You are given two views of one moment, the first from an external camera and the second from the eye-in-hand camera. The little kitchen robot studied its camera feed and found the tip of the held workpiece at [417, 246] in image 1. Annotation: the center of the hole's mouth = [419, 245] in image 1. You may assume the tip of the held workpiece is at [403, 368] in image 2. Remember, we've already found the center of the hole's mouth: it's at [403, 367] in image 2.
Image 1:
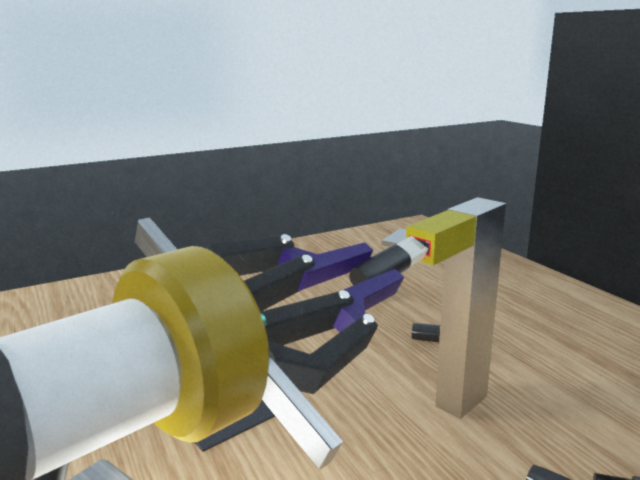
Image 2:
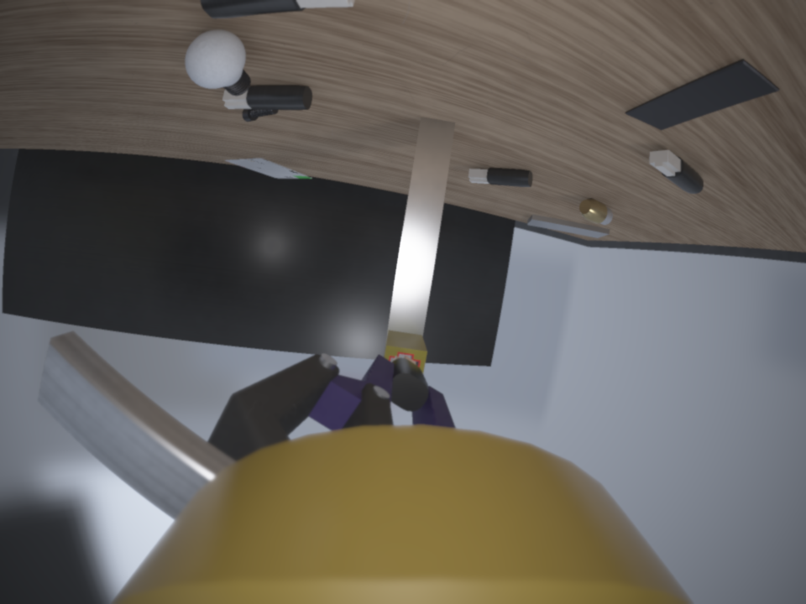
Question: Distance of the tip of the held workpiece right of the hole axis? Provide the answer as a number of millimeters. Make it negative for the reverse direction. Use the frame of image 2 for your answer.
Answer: -0.3
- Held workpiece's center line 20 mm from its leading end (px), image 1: [394, 260]

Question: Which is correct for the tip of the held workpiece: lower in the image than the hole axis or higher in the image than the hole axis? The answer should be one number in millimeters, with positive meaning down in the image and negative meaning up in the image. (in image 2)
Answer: 0.0
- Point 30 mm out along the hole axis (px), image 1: [384, 261]

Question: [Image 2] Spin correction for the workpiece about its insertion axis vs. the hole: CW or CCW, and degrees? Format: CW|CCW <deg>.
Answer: CCW 25

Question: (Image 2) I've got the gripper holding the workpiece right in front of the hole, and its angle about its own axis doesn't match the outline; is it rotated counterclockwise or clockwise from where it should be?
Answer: It's rotated 25° clockwise from where it should be.
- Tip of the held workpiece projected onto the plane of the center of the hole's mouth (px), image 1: [420, 245]
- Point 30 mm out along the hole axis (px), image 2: [404, 388]

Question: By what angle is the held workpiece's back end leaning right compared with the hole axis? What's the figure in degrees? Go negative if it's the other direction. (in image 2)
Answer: 1

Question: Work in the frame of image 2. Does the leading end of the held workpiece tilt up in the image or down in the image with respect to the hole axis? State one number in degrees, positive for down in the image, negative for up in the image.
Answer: 5

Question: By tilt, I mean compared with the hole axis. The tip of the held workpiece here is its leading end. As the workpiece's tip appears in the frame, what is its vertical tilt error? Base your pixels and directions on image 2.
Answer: Tip tilted down
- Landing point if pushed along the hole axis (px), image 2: [403, 367]
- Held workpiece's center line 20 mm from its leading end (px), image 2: [404, 377]
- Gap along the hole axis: 1.9 mm
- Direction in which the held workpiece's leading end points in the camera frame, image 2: [-0.03, 0.00, 1.00]
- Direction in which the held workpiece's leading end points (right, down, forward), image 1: [0.70, -0.34, 0.63]

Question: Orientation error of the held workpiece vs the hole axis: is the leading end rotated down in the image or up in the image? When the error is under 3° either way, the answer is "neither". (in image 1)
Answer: Up
